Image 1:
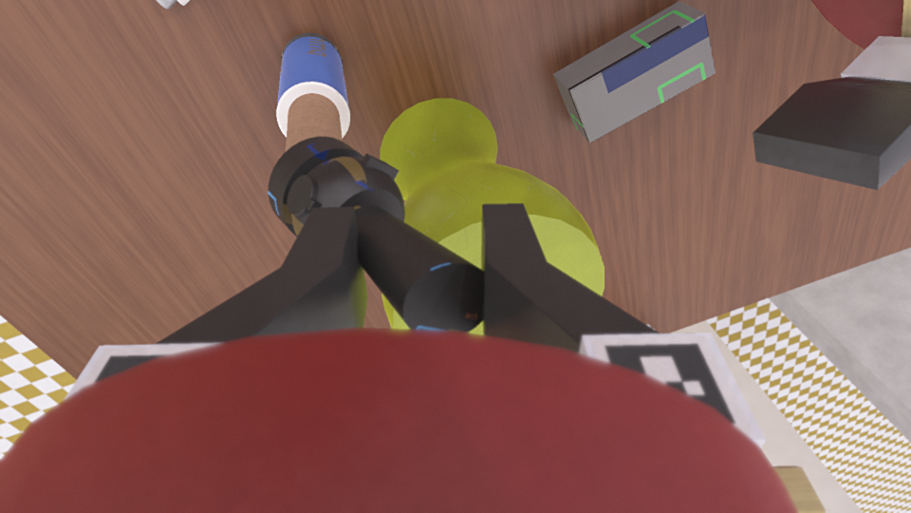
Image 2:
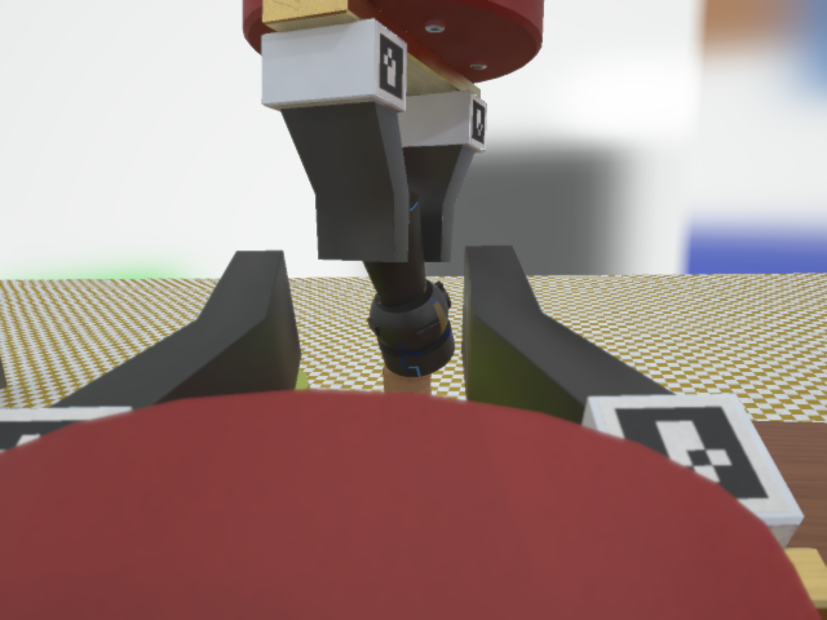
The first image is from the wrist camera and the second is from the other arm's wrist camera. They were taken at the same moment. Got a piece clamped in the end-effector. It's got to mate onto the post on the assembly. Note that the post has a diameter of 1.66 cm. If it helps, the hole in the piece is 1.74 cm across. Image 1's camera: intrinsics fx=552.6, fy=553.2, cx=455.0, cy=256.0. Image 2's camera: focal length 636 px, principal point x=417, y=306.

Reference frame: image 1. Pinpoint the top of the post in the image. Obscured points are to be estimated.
x=316, y=190

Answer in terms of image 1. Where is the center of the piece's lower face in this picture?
x=317, y=184

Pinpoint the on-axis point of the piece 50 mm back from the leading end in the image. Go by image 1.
x=432, y=286

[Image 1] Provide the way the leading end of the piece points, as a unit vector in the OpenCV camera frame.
[-0.60, -0.47, 0.65]

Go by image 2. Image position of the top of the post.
x=406, y=367

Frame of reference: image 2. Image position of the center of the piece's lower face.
x=419, y=351

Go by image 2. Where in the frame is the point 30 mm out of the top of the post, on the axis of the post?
x=401, y=283

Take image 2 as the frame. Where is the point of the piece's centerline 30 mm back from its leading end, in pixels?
x=400, y=281

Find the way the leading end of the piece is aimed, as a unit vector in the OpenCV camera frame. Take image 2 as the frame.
[0.19, 0.77, 0.61]

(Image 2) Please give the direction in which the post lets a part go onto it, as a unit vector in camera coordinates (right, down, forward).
[0.05, 0.96, 0.26]

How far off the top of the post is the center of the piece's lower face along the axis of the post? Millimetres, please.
6.9 mm

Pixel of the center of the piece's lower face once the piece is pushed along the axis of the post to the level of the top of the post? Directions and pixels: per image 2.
x=419, y=370

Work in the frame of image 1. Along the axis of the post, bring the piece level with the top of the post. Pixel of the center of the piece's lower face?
x=316, y=171

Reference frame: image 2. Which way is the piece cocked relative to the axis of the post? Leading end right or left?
Right

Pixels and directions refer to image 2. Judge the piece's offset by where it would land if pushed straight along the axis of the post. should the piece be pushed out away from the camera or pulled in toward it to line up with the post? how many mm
pushed out away from the camera, 3.3 mm

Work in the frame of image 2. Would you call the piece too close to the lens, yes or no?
Yes

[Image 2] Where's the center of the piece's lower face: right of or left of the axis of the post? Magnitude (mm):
Right, 4.6 mm

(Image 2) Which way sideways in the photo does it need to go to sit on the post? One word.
left

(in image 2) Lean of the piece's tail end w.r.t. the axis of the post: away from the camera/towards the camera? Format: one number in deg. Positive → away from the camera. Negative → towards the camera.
-23

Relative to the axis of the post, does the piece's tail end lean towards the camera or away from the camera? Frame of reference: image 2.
Towards
